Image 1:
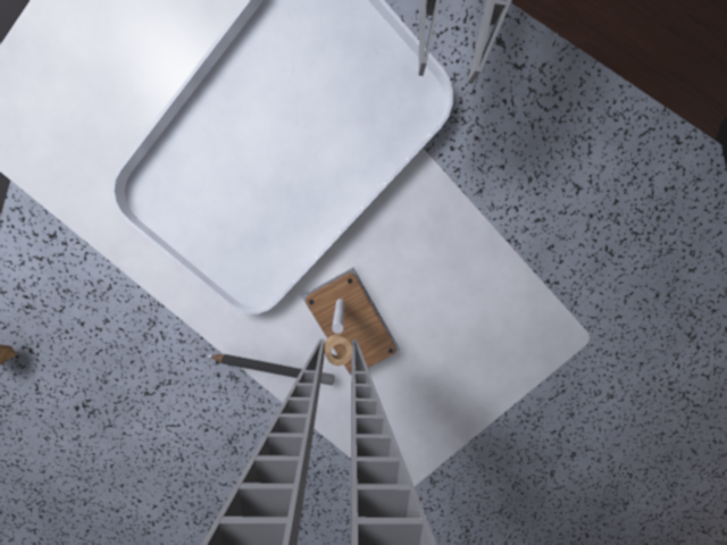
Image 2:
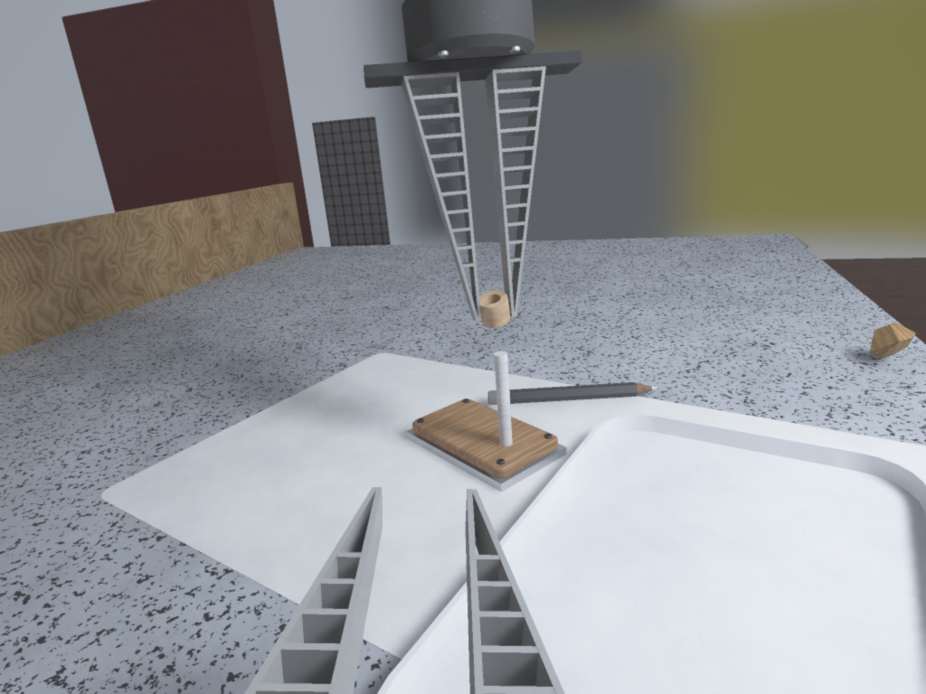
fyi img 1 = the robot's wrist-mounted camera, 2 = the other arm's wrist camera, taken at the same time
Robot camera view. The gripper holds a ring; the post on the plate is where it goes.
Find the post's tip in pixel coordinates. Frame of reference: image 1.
(337, 328)
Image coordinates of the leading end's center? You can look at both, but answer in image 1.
(336, 347)
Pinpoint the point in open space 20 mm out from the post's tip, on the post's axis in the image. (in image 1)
(336, 341)
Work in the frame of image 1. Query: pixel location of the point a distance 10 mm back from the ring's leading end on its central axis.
(338, 350)
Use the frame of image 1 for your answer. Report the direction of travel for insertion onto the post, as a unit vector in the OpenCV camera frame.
[-0.02, -0.20, 0.98]
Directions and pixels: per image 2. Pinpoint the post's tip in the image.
(500, 353)
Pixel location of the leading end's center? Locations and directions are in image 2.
(496, 319)
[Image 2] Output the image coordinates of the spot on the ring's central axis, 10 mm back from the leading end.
(493, 304)
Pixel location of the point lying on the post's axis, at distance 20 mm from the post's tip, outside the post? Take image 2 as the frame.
(498, 319)
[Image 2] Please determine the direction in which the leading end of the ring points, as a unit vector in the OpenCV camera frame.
[0.18, 0.77, 0.61]
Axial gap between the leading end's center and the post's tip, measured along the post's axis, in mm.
18.4 mm
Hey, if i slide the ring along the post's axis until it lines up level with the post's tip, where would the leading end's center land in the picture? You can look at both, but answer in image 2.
(498, 350)
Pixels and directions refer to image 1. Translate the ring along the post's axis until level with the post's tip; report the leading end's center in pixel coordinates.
(337, 335)
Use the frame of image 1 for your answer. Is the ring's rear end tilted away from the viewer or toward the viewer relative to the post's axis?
Toward
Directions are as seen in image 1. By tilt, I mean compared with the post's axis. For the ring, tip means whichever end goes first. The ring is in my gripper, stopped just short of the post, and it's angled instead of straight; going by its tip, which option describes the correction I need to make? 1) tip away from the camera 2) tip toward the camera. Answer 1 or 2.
2
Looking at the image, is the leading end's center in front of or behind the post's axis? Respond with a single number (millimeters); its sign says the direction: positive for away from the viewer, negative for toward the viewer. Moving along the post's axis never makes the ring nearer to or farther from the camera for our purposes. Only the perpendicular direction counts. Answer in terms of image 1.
4.8
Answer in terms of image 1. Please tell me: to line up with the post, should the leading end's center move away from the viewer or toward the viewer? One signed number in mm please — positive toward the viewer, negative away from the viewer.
4.8
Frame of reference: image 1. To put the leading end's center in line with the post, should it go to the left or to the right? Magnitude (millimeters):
0.6 mm left
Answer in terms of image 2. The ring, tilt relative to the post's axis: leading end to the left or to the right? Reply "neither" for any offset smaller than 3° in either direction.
Right
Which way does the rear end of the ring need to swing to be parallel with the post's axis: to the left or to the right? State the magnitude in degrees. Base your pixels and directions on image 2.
6° right
